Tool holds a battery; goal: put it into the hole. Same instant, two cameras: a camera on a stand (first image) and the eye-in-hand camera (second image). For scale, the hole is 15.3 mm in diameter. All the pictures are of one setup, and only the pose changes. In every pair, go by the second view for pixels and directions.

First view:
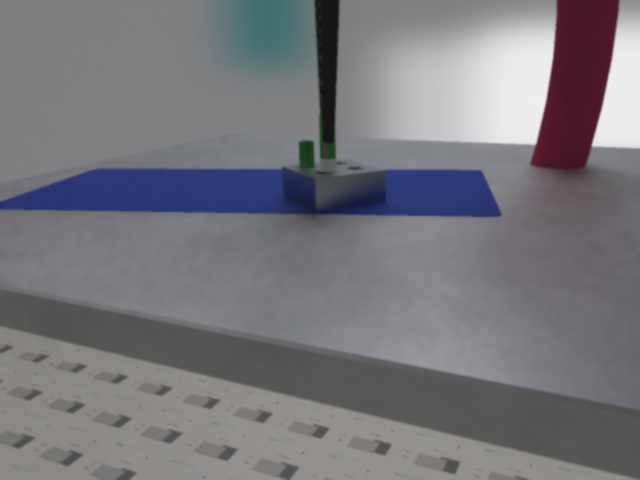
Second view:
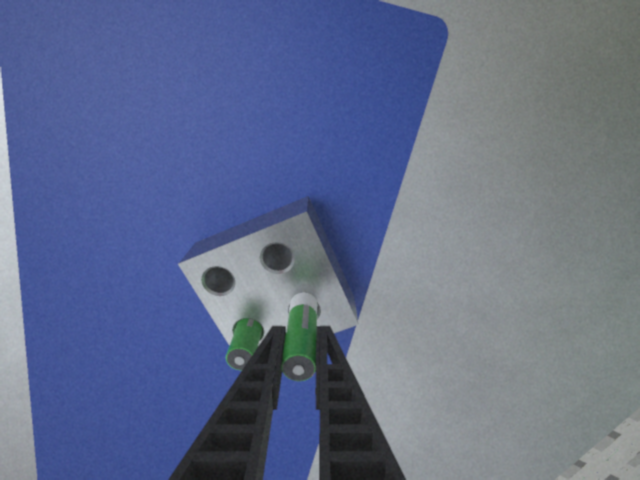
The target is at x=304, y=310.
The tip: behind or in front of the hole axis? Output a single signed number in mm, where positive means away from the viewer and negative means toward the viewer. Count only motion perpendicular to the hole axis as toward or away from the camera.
-4.6
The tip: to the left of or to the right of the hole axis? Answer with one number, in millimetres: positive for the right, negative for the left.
-0.6
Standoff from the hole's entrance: 0.5 mm

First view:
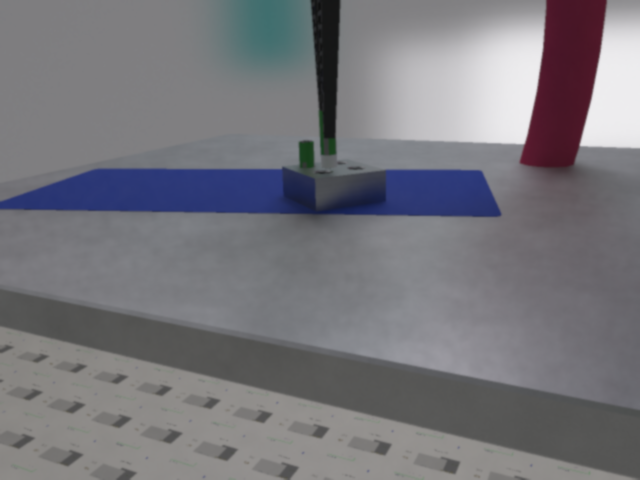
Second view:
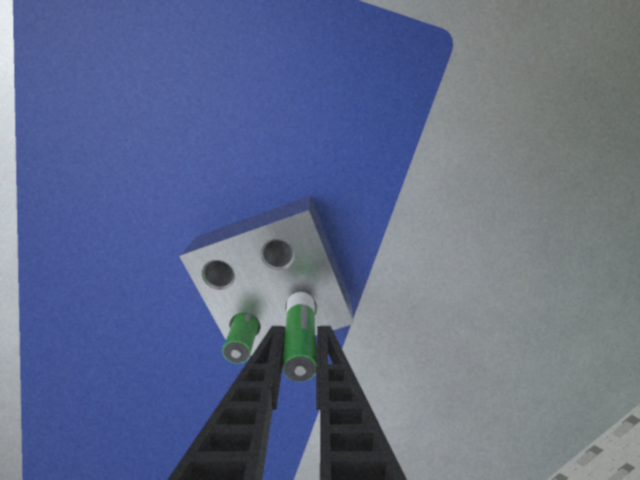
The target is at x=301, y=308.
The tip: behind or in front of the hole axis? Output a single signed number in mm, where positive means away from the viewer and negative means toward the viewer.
-5.5
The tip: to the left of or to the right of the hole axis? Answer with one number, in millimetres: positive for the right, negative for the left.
-0.6
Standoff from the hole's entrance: 4.4 mm

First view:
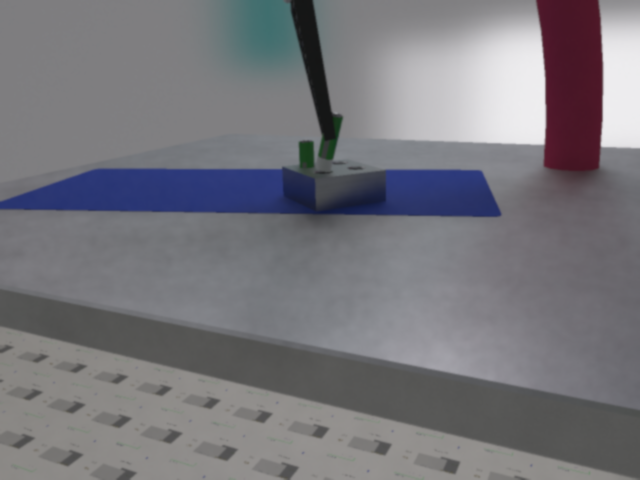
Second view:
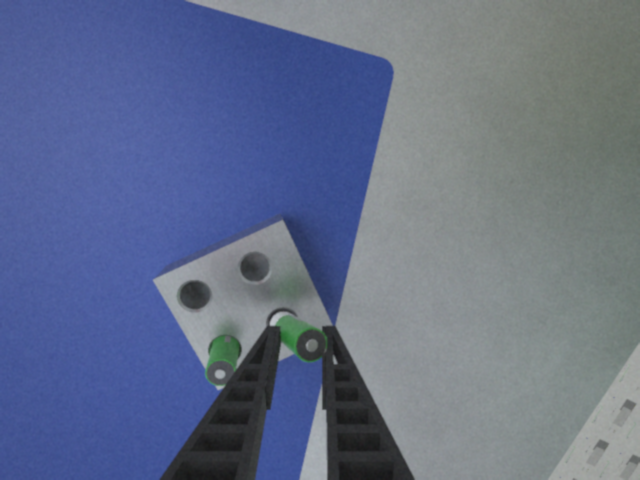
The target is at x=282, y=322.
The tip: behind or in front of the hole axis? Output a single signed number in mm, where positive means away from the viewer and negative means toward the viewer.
0.2
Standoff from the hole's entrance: 2.7 mm

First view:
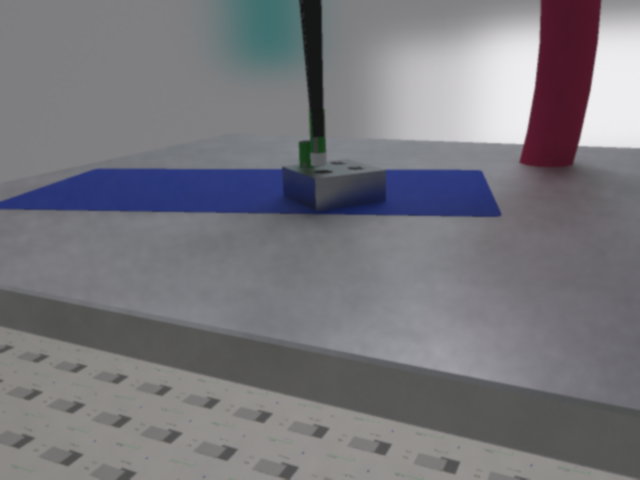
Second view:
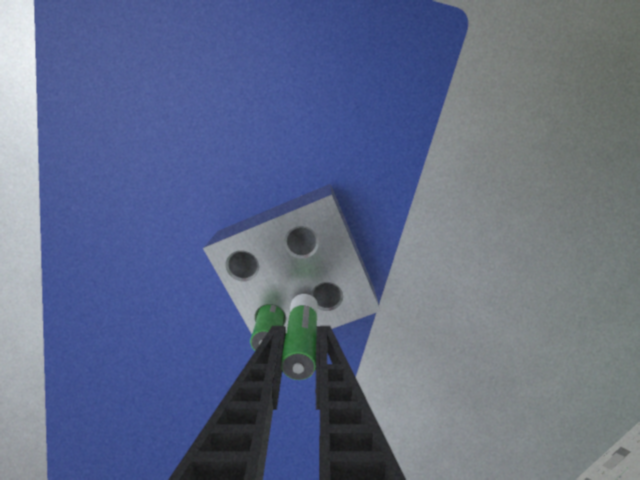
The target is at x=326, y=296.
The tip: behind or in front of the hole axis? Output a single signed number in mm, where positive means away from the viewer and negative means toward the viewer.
3.5
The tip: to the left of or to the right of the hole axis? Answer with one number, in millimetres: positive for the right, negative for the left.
-12.0
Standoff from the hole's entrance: 4.1 mm

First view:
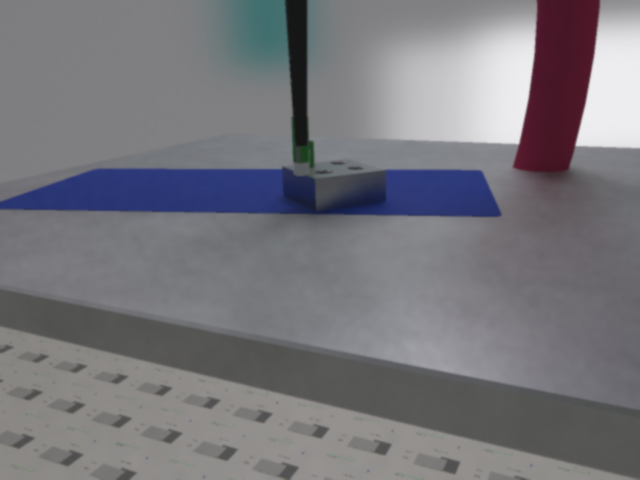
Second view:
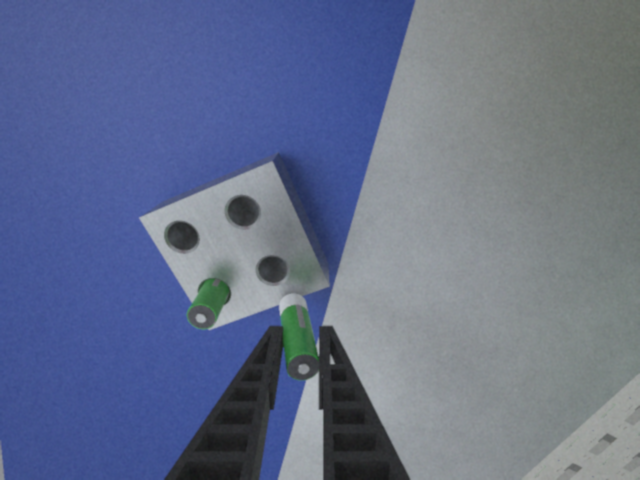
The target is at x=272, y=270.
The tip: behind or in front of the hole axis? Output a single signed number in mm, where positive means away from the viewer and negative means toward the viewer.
17.1
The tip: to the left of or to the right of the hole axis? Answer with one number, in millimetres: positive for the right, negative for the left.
13.7
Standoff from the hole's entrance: 1.2 mm

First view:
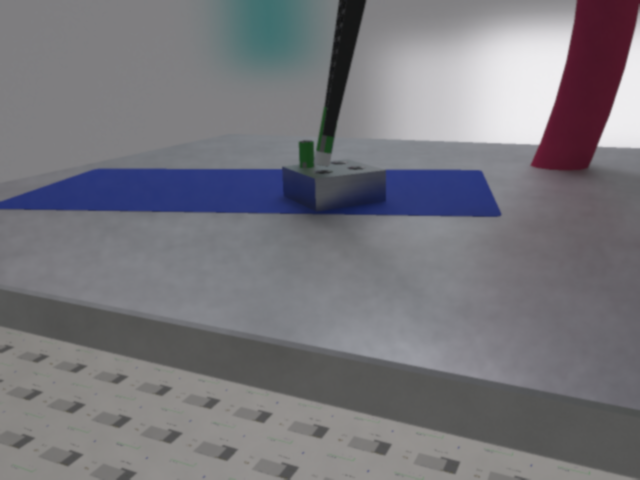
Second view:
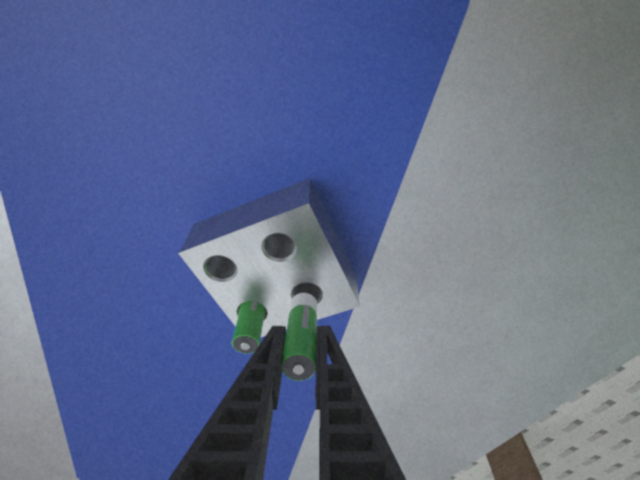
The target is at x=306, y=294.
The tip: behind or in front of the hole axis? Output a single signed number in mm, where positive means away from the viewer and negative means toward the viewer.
1.3
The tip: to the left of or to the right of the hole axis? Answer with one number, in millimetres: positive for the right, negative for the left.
-1.4
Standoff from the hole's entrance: 6.4 mm
